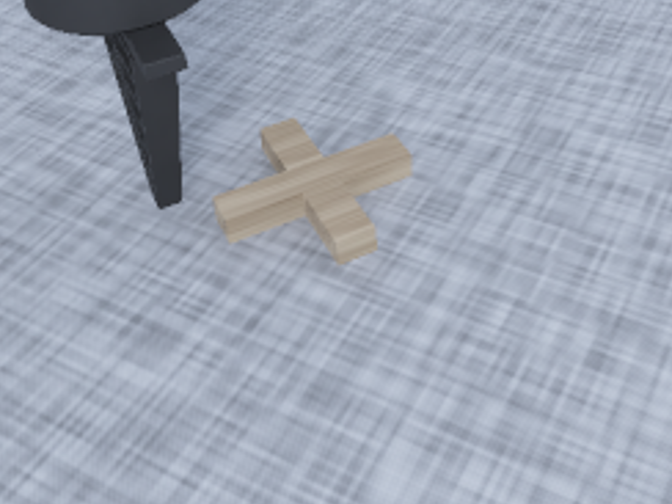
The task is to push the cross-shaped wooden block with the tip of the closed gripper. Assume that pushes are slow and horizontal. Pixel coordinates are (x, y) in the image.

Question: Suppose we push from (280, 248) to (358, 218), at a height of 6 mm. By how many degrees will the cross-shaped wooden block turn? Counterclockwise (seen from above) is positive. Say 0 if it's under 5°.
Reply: 25
